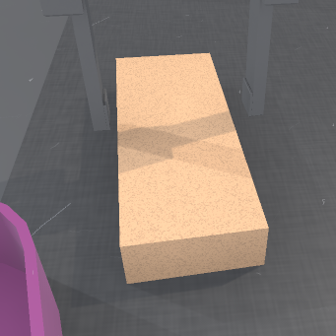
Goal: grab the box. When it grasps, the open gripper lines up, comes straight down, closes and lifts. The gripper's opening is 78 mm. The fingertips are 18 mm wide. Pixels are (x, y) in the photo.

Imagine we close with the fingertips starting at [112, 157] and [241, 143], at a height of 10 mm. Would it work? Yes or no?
Yes
